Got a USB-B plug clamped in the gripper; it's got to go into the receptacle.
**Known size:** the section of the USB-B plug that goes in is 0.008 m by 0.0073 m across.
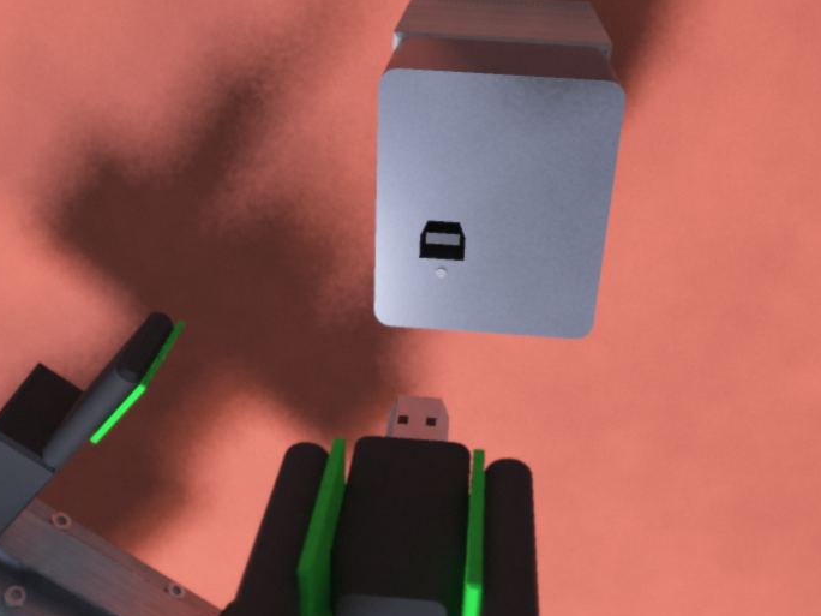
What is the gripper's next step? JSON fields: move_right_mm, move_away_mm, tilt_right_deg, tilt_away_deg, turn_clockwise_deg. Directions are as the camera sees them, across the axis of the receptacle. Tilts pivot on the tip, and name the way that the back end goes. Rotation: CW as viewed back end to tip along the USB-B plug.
{"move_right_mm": -0.2, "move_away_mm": 0.0, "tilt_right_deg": 0, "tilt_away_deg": 0, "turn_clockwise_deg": 0}

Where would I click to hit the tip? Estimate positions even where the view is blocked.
(419, 418)

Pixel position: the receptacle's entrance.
(442, 240)

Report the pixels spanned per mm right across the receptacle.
5.2

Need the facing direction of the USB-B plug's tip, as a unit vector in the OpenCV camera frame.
[0.07, -0.44, 0.89]

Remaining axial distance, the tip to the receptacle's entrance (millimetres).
58.6 mm

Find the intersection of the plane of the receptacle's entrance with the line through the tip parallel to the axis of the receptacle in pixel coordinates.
(443, 240)

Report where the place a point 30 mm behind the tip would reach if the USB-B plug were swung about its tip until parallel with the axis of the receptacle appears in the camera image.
(396, 586)

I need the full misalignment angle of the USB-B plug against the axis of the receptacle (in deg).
0°
